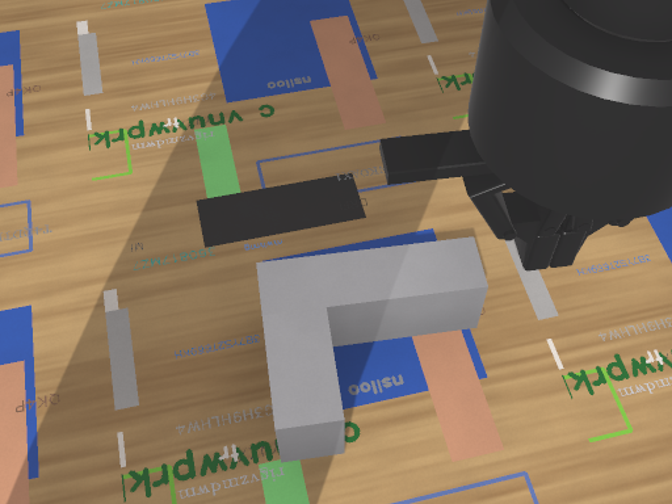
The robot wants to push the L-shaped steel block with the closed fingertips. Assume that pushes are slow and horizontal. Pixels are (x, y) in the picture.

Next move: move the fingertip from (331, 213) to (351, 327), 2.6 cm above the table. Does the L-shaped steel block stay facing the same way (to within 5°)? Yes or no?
Yes
